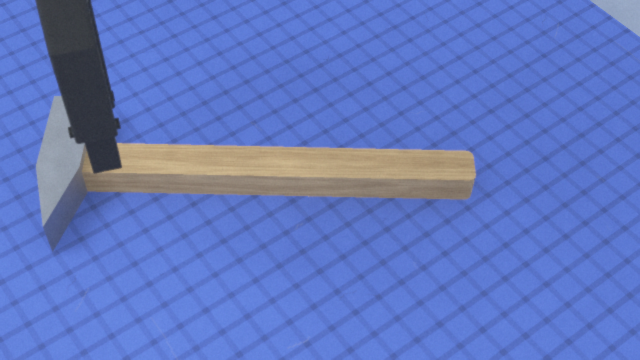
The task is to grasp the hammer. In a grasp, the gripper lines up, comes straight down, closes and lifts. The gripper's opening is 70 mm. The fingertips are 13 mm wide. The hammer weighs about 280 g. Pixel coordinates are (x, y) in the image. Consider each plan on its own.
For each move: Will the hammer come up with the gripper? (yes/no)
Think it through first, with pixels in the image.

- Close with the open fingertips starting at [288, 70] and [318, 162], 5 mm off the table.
Way in: a finger hits the hammer at [308, 153].
Answer: no

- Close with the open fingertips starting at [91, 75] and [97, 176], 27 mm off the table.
Way in: clear.
Between the pads: nothing. They close 5 mm short of it.
Answer: no
